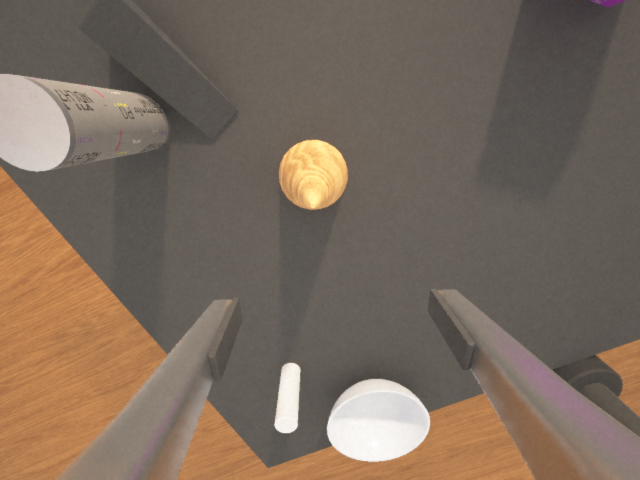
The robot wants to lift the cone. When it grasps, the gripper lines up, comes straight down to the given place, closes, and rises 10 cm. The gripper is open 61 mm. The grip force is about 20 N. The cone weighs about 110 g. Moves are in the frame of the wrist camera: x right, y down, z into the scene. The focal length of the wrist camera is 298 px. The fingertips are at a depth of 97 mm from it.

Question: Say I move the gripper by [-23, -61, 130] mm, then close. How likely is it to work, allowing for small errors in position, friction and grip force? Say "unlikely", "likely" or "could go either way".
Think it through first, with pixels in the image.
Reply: Open fingertips: [255, 189] and [335, 185]
Their height above the table: 98 mm
Way in: clear.
The fingers overlap it by 10 mm from their tips.
They only catch its edge, so the first finger pushes it aside.
Answer: unlikely
